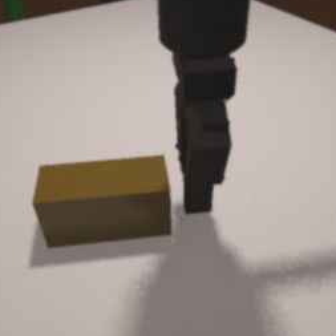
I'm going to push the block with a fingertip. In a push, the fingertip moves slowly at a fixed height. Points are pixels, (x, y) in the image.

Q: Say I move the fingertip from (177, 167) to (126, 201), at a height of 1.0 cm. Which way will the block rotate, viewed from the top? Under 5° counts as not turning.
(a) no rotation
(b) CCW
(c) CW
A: c
